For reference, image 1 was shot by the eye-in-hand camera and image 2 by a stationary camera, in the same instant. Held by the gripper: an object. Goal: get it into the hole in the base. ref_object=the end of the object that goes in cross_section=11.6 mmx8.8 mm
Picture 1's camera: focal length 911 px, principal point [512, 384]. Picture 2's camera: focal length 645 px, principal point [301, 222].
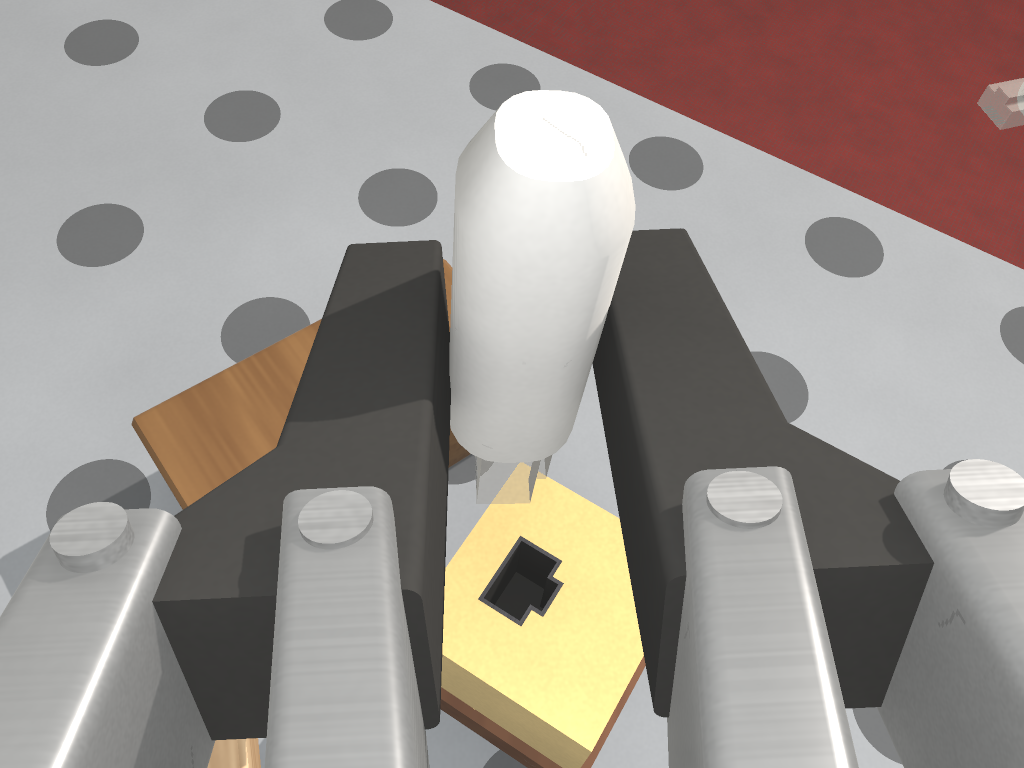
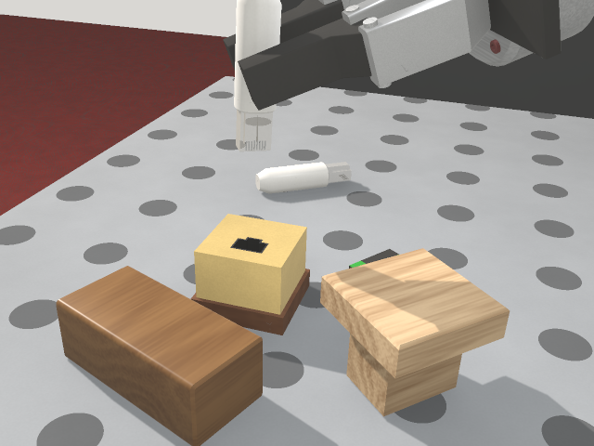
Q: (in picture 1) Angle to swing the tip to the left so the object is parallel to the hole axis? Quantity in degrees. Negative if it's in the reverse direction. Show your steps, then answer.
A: Tip at [501, 461]
50 mm back along its center line: [544, 198]
If it were straight, that would be at [531, 176]
The difference has a component of 16.2 px to the right
At about 12.54 px/mm, that's 16.2 / 12.54 = 1.3 mm
Its upper end leans asin(1.3 / 50) = 1° that way, so its tip points to the left
Final answer: -1

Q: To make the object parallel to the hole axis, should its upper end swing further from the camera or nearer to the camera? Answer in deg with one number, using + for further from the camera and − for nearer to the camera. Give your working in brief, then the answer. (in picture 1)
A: Tip at [501, 461]
50 mm back along its center line: [544, 198]
If it were straight, that would be at [531, 176]
The difference has a component of 19.1 px nearer to the camera
At about 9.16 px/mm, that's 19.1 / 9.16 = 2.1 mm
Its upper end leans asin(2.1 / 50) = 2° that way, so its tip points further from the camera
Final answer: 2

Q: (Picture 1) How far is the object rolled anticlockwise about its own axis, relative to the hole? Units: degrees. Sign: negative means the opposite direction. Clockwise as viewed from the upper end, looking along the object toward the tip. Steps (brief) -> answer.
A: Across its tip, its midline runs from [466, 462] to [535, 461]
Matched to the hole, that would run from [472, 444] to [530, 479]
So it's rolled about 35° anticlockwise
Final answer: 35

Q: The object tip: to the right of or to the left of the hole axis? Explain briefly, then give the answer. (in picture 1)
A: Tip at [501, 461], hole at [520, 579]
Gap along the axis ≈ 44.0 mm
Pushed straight in, it lands at [488, 582]
Its miss has a component of 31.3 px to the left
Scale that way ≈ 5.96 px/mm
Offset = 31.3 / 5.96 = 5.3 mm
Final answer: left

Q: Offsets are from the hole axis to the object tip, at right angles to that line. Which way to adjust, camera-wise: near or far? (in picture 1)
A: Far.

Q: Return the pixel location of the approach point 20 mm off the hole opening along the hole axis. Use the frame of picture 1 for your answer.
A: [529, 533]

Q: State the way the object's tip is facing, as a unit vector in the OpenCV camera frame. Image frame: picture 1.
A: [-0.08, 0.49, 0.87]

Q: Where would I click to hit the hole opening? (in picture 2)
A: [249, 245]

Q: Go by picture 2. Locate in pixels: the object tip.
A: [253, 148]

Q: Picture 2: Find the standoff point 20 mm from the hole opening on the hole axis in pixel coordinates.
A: [249, 201]

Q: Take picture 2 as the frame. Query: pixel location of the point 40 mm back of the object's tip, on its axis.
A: [257, 36]

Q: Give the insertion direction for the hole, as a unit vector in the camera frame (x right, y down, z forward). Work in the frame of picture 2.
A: [-0.03, 0.89, 0.46]

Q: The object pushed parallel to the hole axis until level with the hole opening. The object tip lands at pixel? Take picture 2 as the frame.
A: [253, 252]
